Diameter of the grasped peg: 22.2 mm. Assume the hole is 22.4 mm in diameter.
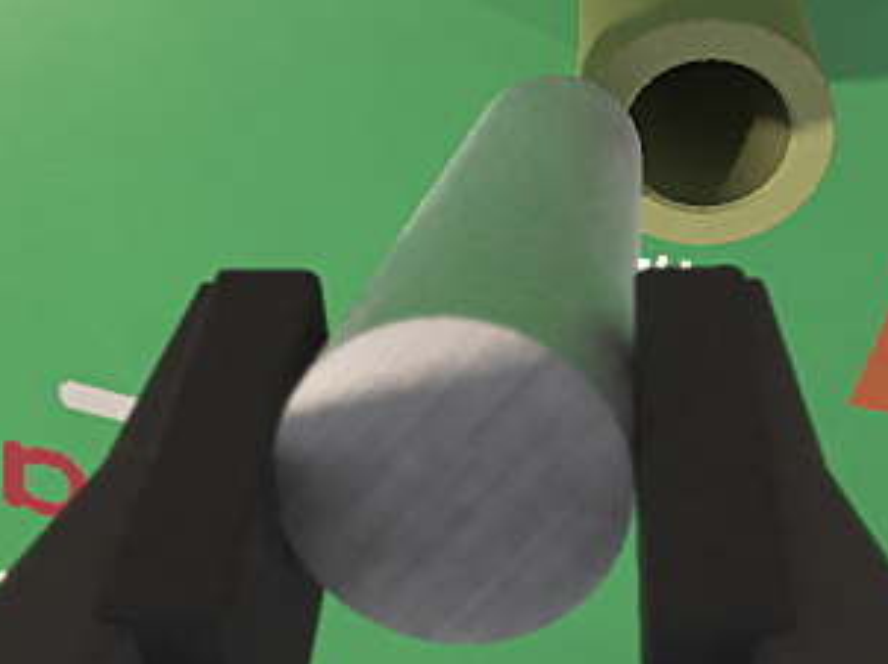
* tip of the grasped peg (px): [555, 160]
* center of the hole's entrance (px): [707, 137]
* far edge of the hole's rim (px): [708, 209]
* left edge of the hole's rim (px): [622, 141]
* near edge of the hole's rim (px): [706, 62]
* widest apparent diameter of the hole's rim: 169 px
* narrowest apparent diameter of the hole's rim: 146 px
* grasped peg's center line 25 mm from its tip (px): [541, 204]
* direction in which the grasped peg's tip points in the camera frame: [0.04, -0.09, 1.00]
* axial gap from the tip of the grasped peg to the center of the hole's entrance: 6.6 mm
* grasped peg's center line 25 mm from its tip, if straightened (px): [550, 271]
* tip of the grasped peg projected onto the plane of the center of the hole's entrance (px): [556, 134]
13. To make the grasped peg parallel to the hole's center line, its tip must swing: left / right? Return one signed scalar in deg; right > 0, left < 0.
-1
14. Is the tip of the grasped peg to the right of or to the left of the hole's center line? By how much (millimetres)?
left, 19.8 mm
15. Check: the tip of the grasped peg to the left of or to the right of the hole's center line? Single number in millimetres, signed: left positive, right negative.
19.8
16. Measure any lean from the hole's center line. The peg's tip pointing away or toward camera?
away
